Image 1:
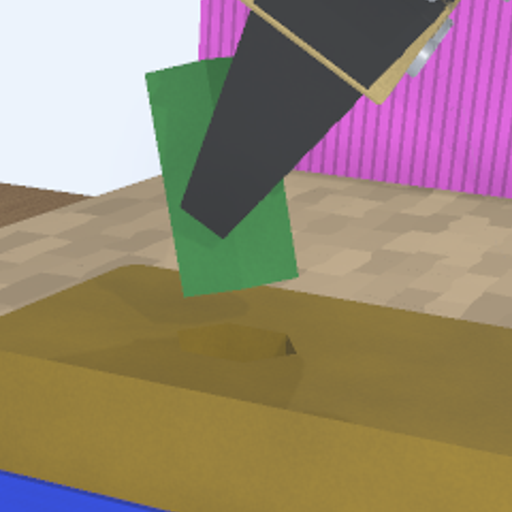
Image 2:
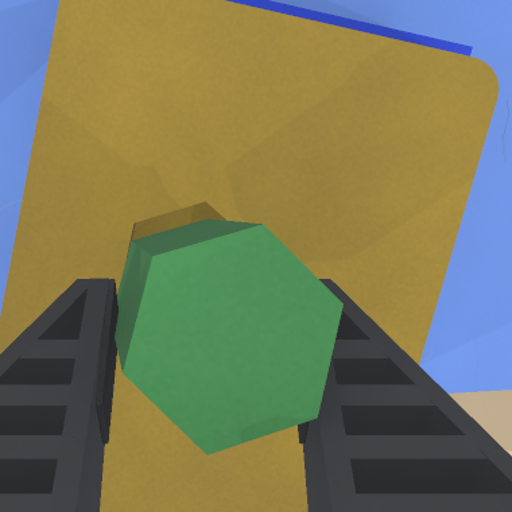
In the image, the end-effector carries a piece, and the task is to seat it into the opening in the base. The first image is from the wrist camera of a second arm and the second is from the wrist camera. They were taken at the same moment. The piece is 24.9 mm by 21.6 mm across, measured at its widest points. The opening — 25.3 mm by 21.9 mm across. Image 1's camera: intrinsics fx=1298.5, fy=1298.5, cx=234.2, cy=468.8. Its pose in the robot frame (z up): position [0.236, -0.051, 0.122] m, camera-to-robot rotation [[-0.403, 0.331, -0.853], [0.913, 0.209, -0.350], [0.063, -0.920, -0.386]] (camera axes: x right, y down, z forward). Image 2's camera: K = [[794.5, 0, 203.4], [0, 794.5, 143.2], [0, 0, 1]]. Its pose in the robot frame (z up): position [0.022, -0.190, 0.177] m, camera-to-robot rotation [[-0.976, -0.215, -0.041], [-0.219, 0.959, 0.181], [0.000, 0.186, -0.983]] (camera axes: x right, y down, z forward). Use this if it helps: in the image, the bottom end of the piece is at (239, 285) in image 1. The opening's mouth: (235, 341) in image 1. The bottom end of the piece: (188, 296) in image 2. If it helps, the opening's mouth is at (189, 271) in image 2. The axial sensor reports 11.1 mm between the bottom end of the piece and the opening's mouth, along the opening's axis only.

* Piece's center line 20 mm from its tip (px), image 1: (221, 179)
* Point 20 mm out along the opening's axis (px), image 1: (242, 239)
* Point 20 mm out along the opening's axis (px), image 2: (186, 318)
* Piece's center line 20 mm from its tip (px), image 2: (207, 312)
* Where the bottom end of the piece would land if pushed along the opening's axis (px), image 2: (189, 271)
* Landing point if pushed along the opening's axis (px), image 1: (235, 341)
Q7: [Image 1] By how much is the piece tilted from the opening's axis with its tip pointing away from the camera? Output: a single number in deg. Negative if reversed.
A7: -11.2
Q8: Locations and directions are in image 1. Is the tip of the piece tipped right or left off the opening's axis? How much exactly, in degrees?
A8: 13.4° right
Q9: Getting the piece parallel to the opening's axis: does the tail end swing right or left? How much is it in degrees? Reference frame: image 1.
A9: 13.4° right
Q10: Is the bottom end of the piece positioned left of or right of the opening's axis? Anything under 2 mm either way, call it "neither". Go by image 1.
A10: neither
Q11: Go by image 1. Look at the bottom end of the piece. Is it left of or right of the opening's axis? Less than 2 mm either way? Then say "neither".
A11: neither
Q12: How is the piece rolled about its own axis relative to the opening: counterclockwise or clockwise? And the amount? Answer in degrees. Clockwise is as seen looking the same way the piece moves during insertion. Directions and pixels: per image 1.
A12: 2.8° clockwise
